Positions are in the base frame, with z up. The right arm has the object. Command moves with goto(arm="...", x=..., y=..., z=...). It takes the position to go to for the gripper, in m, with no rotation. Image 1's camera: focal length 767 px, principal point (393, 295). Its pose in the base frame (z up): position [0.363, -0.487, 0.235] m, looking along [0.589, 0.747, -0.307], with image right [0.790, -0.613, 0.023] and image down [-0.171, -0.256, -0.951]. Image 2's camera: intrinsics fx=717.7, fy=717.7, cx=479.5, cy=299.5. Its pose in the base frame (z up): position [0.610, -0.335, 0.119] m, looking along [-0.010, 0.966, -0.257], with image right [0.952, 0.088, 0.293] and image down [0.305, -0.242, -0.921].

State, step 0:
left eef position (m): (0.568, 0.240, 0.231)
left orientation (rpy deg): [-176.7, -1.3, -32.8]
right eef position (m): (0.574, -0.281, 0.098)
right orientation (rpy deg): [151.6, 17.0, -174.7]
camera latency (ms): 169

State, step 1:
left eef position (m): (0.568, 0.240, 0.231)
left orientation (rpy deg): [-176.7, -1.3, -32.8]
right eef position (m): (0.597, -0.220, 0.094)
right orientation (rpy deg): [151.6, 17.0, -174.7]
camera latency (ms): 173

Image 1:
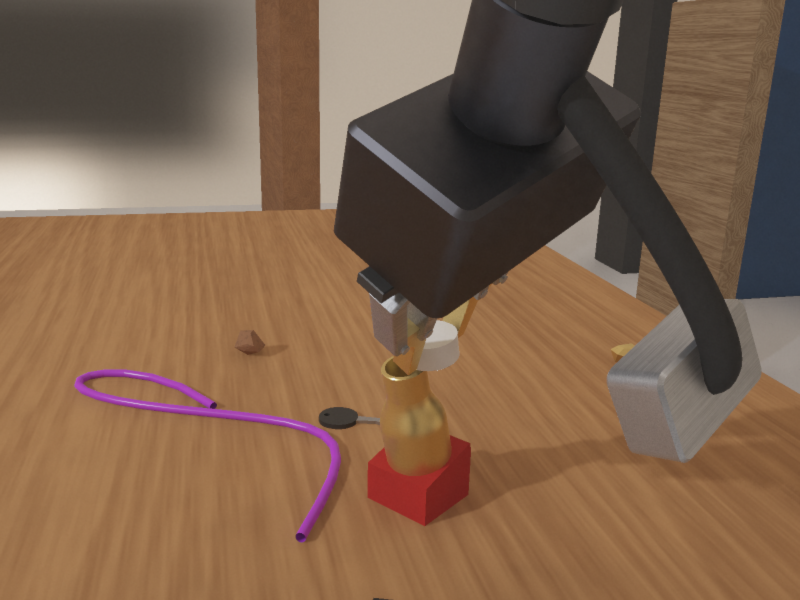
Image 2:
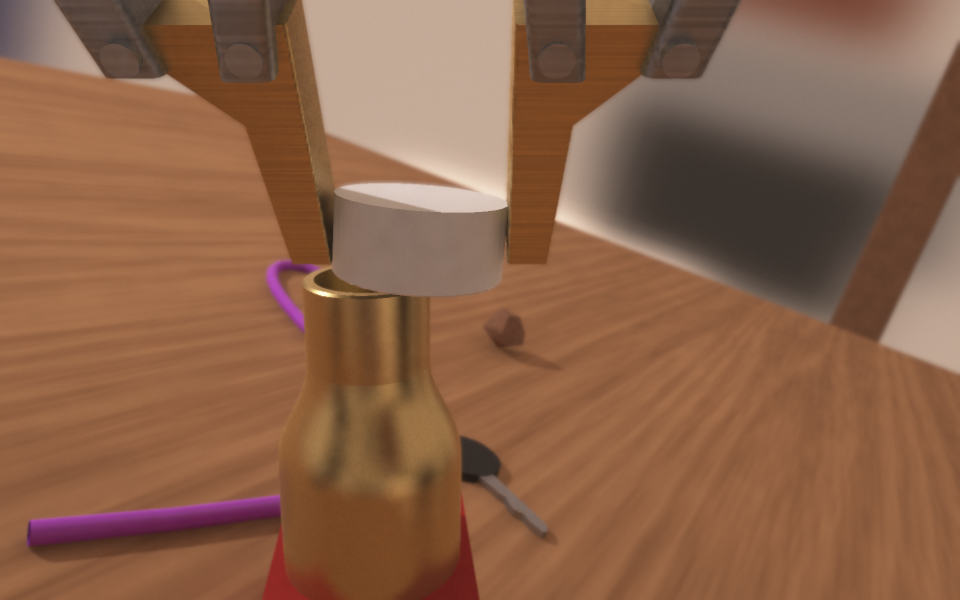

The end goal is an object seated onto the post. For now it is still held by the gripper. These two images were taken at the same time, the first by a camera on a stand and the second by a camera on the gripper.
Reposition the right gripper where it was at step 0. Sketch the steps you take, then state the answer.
Now at (0.597, -0.220, 0.094)
Move by (-0.023, -0.061, 0.004)
x: 0.597 - 0.023 = 0.574
y: -0.220 - 0.061 = -0.281
z: 0.094 + 0.004 = 0.098
So: goto(arm="right", x=0.574, y=-0.281, z=0.098)

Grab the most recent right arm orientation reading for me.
[151.6, 17.0, -174.7]

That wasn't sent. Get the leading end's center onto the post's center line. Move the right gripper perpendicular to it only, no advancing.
goto(arm="right", x=0.586, y=-0.210, z=0.092)
